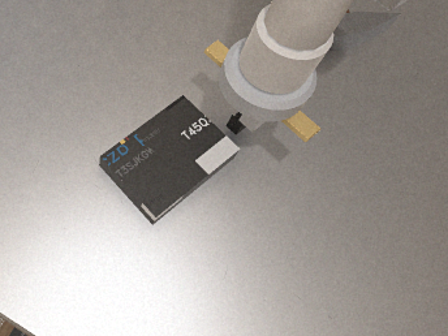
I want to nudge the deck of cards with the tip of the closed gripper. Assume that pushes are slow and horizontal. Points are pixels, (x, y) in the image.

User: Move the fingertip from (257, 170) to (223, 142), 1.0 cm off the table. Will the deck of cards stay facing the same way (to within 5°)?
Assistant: No.
